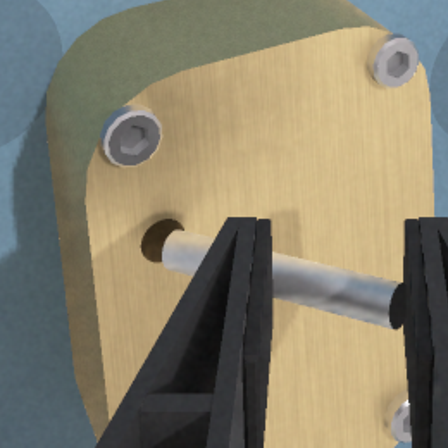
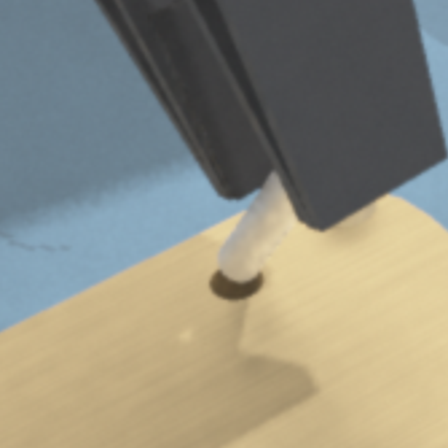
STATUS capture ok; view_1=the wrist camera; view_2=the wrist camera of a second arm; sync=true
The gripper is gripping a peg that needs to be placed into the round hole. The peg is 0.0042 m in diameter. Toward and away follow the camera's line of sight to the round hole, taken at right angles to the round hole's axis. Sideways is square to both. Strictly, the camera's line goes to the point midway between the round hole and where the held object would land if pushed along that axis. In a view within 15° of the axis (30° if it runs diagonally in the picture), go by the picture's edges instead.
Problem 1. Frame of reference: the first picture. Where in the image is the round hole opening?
(163, 240)

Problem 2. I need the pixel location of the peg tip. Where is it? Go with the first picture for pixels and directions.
(174, 249)

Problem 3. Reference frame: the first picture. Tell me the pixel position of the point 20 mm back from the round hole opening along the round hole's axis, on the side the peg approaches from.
(227, 350)

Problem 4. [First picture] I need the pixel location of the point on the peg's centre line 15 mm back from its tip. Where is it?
(286, 277)

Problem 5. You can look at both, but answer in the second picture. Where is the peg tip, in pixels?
(239, 260)

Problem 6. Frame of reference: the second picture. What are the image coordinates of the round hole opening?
(236, 281)

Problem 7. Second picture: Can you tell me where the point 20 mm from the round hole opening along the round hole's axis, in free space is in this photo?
(211, 113)

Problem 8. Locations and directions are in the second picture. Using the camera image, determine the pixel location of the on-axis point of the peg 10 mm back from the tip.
(269, 218)

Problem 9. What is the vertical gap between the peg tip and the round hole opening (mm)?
3 mm

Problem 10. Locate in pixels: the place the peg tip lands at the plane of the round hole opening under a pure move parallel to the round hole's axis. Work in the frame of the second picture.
(242, 282)

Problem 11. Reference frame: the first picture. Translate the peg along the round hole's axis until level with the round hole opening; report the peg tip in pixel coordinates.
(166, 236)

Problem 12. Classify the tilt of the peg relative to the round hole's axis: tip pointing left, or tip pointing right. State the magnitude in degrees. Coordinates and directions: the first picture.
left, 32.3°

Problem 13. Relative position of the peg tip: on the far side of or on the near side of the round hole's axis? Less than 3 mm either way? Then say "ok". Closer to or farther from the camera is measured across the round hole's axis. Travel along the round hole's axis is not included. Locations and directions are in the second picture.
ok
